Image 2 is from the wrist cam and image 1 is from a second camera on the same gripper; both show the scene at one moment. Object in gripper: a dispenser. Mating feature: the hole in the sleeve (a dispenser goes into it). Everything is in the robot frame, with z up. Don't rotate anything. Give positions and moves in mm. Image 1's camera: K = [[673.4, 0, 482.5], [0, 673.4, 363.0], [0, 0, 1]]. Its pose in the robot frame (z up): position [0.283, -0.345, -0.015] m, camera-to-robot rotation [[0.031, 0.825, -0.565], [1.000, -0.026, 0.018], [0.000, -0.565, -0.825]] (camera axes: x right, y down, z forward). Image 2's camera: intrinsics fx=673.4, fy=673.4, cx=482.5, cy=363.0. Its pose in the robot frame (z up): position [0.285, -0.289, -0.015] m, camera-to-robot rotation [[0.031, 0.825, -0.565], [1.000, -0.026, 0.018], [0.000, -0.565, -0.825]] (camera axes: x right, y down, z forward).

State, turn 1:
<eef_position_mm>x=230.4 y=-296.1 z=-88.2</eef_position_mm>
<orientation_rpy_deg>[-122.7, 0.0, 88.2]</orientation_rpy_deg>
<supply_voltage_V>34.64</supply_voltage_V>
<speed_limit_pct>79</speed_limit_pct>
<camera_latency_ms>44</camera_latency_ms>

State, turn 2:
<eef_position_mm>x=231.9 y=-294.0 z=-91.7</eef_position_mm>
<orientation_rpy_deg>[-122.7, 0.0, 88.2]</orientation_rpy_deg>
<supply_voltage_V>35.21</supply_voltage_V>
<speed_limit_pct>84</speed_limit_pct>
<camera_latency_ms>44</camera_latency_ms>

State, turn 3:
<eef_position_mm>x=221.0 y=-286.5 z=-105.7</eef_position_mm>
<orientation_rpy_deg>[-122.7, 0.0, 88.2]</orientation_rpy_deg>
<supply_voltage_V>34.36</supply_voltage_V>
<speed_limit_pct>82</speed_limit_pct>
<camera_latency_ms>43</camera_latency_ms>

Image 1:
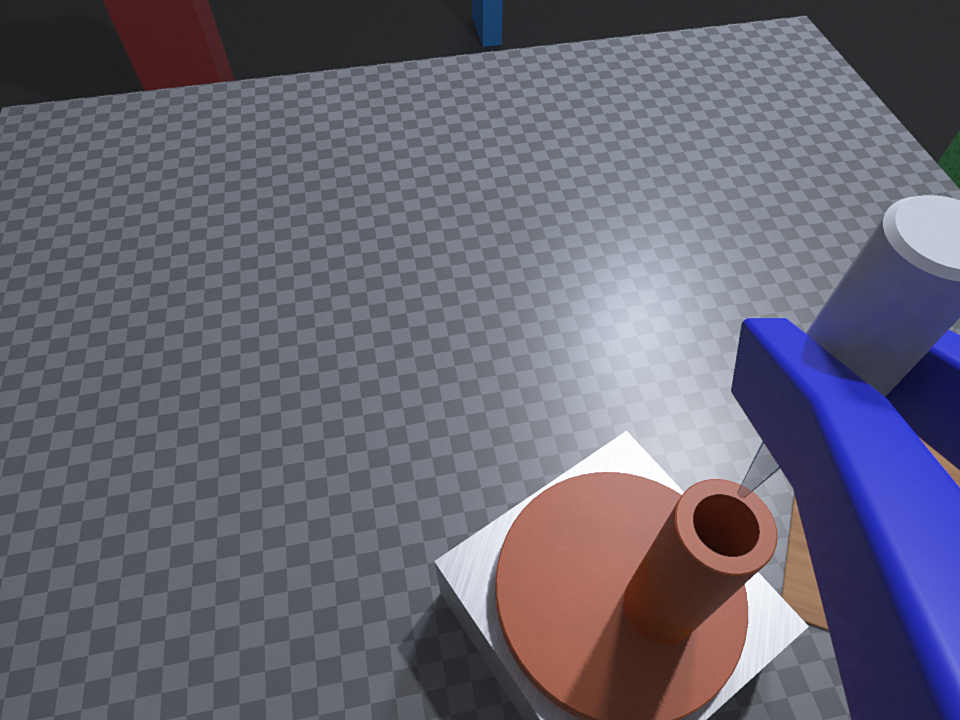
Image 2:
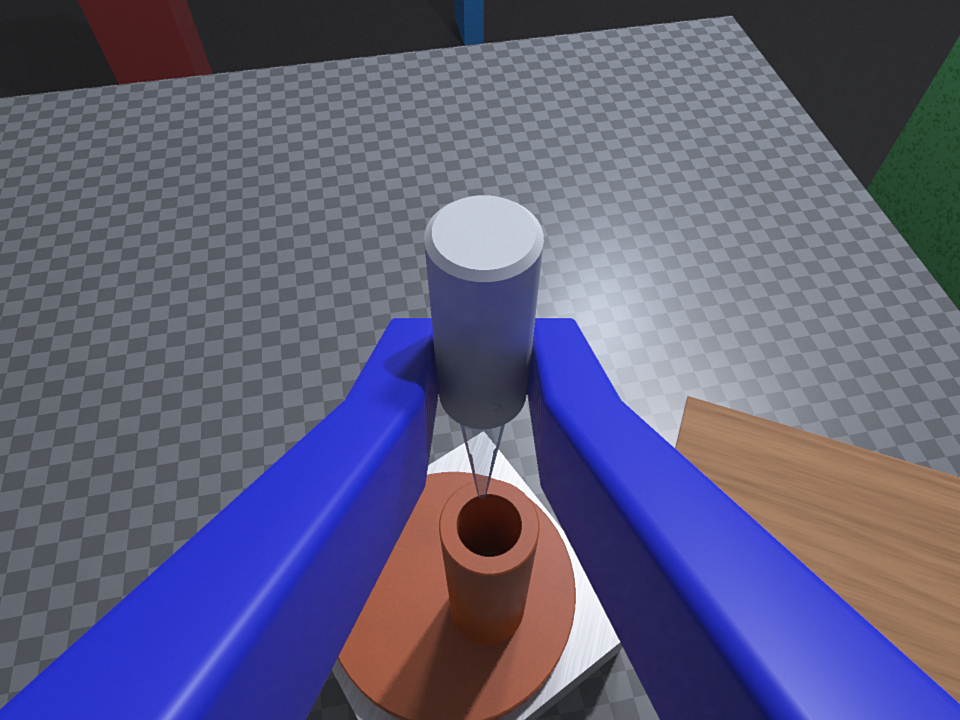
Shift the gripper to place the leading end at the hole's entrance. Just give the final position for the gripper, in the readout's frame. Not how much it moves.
x=221.4 y=-284.8 z=-123.2

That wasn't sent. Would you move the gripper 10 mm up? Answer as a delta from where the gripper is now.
x=0.0 y=0.0 z=10.0

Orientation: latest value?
[-122.7, 0.0, 88.2]

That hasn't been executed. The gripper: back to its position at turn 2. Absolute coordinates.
x=231.9 y=-294.0 z=-91.7
